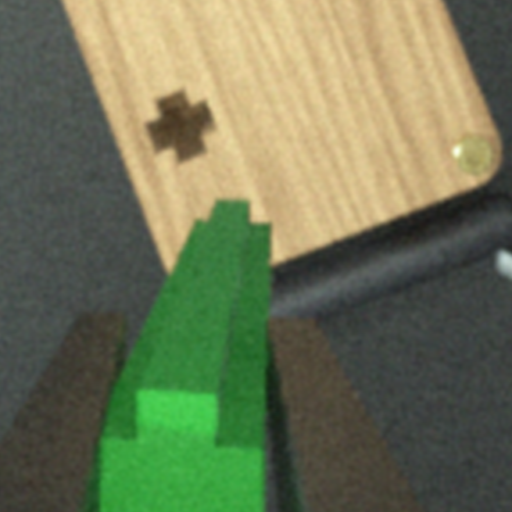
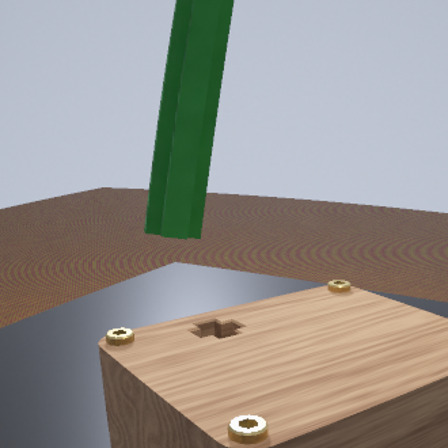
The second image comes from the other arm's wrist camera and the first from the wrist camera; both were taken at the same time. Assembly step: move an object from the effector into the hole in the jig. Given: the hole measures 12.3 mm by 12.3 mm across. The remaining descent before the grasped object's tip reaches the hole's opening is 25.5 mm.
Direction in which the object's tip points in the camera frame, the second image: [-0.14, 0.96, 0.23]

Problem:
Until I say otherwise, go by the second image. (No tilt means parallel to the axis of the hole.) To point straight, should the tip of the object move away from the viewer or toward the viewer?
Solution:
away

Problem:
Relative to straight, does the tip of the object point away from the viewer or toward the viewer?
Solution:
toward
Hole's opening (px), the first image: (182, 127)
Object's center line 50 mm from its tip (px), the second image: (203, 9)
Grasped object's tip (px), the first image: (232, 239)

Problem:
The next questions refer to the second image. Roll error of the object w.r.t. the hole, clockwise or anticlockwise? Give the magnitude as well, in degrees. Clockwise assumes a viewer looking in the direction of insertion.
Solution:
Clockwise, 22°

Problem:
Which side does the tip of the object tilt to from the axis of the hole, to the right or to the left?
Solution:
Left

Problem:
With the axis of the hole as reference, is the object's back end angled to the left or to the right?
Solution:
Right

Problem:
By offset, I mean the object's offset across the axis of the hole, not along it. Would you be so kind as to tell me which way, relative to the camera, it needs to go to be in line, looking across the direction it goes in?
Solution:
Away from the camera
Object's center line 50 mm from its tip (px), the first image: (213, 323)
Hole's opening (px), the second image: (217, 328)
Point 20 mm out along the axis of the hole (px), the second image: (214, 248)
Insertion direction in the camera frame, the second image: [0.01, 0.94, 0.34]
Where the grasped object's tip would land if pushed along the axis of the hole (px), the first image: (228, 187)

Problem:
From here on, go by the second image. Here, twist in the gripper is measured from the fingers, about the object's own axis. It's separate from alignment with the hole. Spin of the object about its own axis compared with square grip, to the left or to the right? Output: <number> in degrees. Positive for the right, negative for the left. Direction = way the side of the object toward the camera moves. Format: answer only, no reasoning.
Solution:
0
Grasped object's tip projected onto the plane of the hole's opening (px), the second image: (177, 344)
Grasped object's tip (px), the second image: (171, 234)
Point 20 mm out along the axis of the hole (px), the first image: (179, 159)

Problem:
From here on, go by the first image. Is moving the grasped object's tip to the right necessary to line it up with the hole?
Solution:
No

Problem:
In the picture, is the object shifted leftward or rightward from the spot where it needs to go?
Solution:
It's shifted rightward.

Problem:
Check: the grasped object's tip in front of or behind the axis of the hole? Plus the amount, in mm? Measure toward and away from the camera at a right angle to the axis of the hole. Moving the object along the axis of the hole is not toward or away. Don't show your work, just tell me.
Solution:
Behind, 10.8 mm

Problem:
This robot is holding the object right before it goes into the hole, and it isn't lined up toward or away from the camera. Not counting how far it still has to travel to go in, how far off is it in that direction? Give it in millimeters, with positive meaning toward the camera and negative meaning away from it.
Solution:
-10.8 mm
